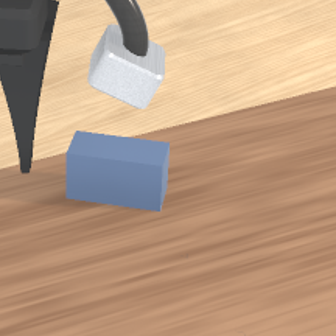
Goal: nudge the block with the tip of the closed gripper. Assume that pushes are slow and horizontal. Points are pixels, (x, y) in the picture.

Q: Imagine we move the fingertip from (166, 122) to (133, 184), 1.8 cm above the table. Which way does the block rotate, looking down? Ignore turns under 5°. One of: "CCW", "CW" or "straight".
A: CW

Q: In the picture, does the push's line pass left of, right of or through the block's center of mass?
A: Right of it

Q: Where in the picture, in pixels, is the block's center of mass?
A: (117, 170)
